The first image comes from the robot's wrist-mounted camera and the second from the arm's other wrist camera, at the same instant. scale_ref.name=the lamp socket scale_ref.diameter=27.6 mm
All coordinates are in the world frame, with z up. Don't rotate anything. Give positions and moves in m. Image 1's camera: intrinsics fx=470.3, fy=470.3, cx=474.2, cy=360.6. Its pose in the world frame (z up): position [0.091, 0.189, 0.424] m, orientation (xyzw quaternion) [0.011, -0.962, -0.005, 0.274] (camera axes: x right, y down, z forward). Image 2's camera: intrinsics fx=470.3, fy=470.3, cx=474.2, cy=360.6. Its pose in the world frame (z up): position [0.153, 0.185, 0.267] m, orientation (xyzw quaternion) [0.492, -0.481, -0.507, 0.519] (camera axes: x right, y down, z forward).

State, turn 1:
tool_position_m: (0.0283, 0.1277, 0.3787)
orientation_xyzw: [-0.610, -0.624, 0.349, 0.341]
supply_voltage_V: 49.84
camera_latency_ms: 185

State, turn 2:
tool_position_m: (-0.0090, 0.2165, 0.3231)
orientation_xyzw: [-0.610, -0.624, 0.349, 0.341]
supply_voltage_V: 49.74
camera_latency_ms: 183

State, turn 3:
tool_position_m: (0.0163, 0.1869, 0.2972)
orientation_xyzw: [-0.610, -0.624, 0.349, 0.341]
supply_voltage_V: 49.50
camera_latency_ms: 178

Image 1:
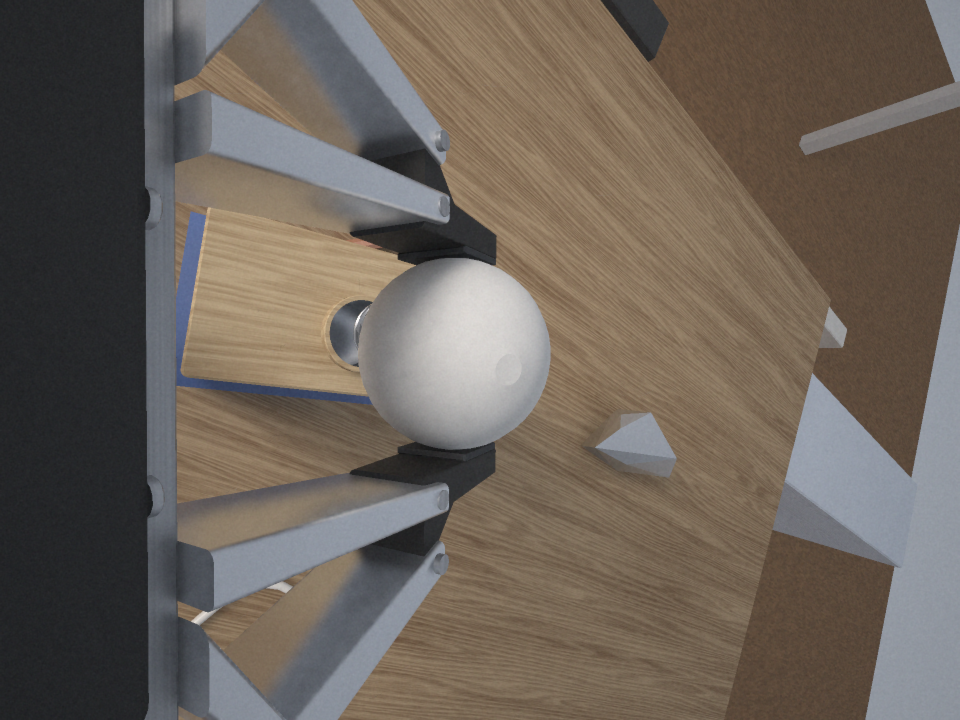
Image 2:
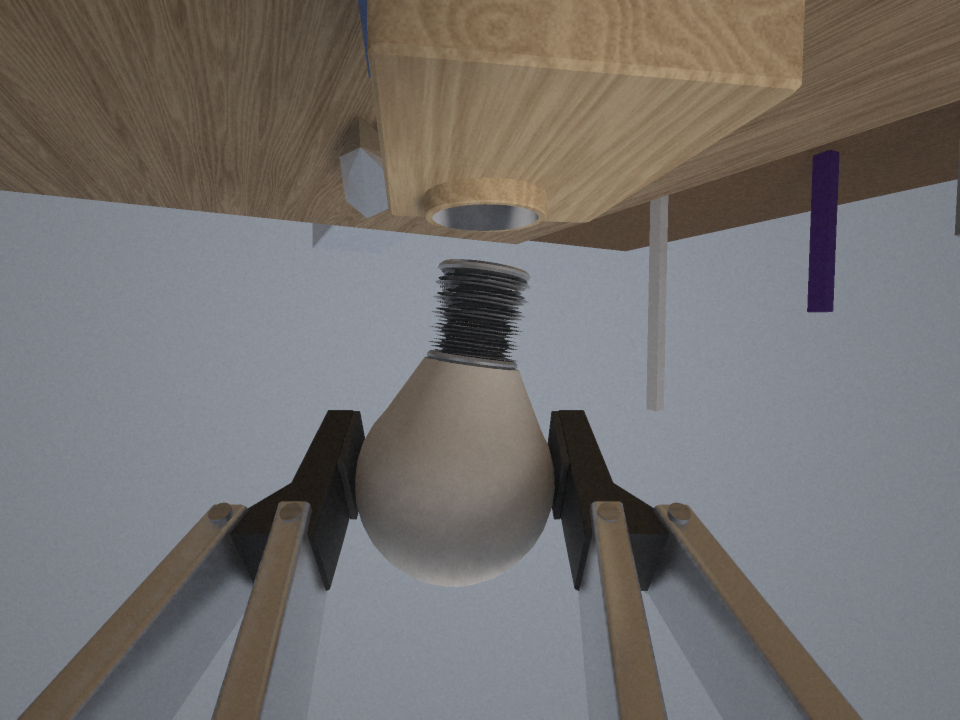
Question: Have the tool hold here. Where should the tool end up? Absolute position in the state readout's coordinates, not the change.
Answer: (0.0163, 0.1869, 0.2972)
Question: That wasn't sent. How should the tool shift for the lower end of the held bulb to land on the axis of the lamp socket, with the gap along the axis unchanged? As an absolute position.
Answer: (0.0204, 0.1870, 0.2972)
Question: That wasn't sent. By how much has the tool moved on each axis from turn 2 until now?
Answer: (0.0253, -0.0296, -0.0259)
